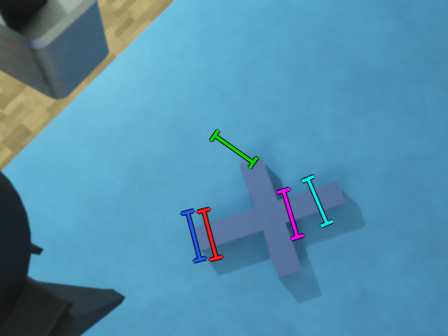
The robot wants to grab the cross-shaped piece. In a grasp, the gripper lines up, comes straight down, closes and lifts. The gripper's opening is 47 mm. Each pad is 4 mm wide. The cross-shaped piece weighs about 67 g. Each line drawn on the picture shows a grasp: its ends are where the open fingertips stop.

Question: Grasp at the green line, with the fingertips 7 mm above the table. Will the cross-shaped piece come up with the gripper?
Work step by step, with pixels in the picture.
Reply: Open fingertips: (214, 135) and (253, 162)
Way in: a finger hits the cross-shaped piece at (255, 160).
Answer: No.
